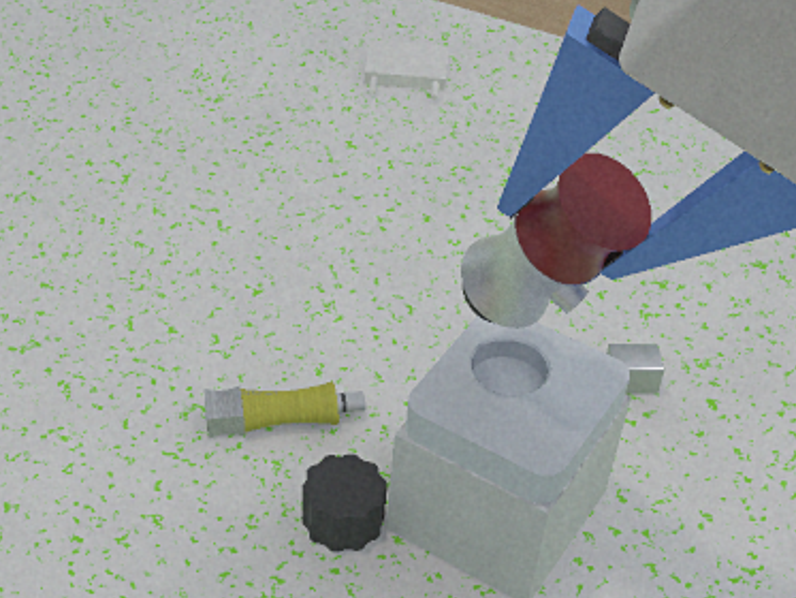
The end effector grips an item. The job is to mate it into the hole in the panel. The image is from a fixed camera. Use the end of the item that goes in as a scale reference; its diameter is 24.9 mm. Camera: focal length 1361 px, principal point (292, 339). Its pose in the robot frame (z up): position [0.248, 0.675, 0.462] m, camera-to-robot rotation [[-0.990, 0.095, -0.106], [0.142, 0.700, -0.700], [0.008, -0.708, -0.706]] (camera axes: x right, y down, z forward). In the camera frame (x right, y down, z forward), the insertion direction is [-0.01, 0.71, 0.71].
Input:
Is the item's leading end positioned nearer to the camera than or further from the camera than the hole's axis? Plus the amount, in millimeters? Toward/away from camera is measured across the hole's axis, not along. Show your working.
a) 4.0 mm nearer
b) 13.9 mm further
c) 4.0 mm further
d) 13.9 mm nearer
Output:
Tip at (491, 293), hole at (510, 365)
Gap along the axis ≈ 30.7 mm
Pushed straight in, it lands at (482, 353)
Its miss has a component of 7.6 px further from the camera
Scale that way ≈ 1.89 px/mm
Offset = 7.6 / 1.89 = 4.0 mm
Answer: c
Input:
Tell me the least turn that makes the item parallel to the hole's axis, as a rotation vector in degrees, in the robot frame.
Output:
[23, 19, 0]
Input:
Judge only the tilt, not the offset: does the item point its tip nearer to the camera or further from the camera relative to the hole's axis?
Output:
Further
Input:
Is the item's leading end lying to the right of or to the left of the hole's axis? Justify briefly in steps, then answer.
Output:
Tip at (491, 293), hole at (510, 365)
Gap along the axis ≈ 30.7 mm
Pushed straight in, it lands at (482, 353)
Its miss has a component of 29.3 px to the left
Scale that way ≈ 2.71 px/mm
Offset = 29.3 / 2.71 = 10.8 mm
Answer: Left
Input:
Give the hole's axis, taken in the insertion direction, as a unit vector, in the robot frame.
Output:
[0.00, 0.00, -1.00]
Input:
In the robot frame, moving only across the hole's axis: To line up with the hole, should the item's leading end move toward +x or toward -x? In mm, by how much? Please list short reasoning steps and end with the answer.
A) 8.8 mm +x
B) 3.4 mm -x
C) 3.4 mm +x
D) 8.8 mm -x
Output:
Move to the right ≈ 10.8 mm, along [-0.94, 0.35, 0.00]
Move further from the camera ≈ -4.0 mm, along [-0.35, -0.94, 0.00]
x: 10.8 × -0.94 + -4.0 × -0.35 = -8.8 mm
Answer: D
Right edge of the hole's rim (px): (548, 371)
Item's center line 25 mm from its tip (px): (527, 263)
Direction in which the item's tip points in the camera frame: [-0.37, 0.37, 0.85]
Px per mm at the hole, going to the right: 2.7
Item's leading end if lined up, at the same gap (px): (520, 305)
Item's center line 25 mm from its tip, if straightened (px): (499, 240)
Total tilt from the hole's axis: 30 degrees
